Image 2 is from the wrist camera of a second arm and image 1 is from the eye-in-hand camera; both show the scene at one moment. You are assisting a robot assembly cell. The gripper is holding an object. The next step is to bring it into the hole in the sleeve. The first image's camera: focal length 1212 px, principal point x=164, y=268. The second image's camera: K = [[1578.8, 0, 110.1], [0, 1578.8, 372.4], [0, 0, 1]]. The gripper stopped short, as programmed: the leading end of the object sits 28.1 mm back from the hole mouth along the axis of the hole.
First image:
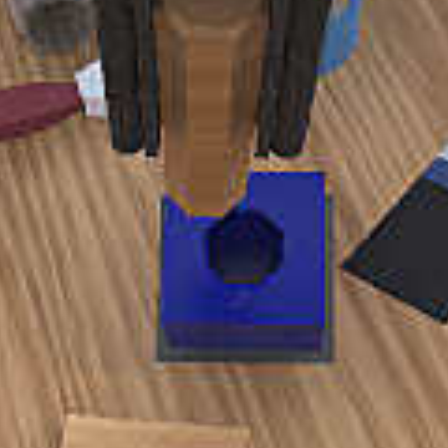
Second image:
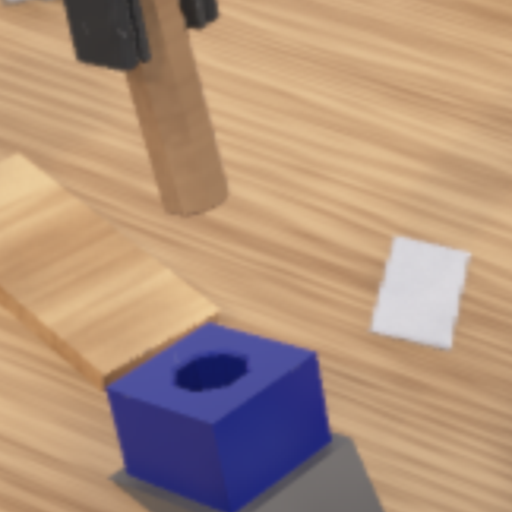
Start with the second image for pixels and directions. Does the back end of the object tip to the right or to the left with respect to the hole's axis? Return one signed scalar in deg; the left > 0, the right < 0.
4
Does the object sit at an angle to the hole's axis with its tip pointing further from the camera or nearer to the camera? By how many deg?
1° further
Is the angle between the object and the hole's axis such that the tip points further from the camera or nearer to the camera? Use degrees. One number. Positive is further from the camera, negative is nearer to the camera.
1
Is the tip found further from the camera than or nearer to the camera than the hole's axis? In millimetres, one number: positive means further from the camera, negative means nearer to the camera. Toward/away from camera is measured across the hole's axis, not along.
3
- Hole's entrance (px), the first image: x=244, y=245
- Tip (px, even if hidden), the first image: x=206, y=181
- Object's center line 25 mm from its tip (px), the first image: x=208, y=111
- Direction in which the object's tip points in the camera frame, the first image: [0.02, 0.25, 0.97]
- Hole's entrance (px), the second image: x=210, y=370
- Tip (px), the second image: x=198, y=202
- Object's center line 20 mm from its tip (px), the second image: x=165, y=85
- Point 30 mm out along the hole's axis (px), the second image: x=175, y=203
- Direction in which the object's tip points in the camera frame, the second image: [0.27, 0.84, 0.46]
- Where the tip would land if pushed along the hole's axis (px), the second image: x=229, y=357
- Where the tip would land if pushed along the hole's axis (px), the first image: x=214, y=245
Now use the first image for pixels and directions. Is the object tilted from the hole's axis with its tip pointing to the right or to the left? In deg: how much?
3° left
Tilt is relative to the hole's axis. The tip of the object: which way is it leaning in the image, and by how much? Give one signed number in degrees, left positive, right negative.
3°
